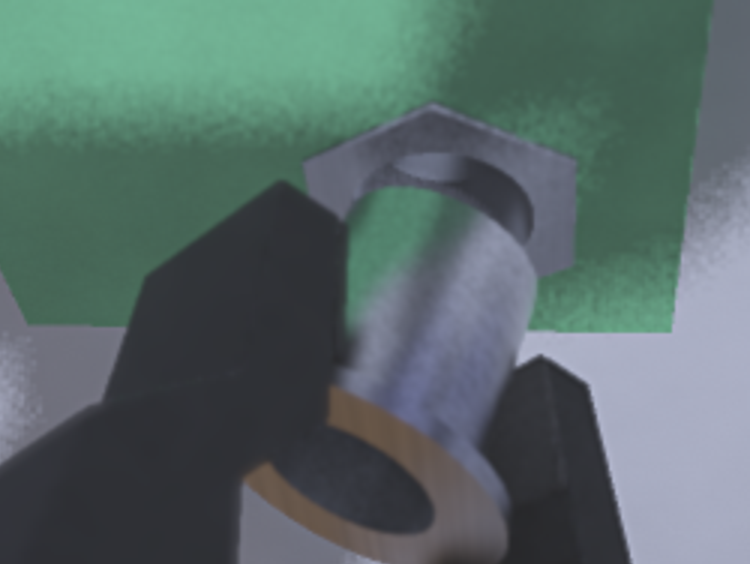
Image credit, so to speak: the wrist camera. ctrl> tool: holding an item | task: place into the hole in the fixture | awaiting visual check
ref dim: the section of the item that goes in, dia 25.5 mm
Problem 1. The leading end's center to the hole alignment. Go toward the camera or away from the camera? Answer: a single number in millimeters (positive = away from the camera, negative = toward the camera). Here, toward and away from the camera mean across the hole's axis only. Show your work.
Leading end at x=437, y=261, hole at x=441, y=218
Gap along the axis ≈ 12.8 mm
Pushed straight in, it lands at x=440, y=182
Its miss has a component of 35.2 px toward the camera
Scale that way ≈ 4.93 px/mm
Offset = 35.2 / 4.93 = 7.1 mm
Final answer: +7.1
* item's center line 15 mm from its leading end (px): x=392, y=366
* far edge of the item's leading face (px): x=435, y=320
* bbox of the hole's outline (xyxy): [350, 153, 533, 276]
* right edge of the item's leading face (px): x=536, y=294
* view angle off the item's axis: 56 deg
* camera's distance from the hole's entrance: 13.9 cm
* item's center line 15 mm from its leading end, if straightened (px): x=432, y=372
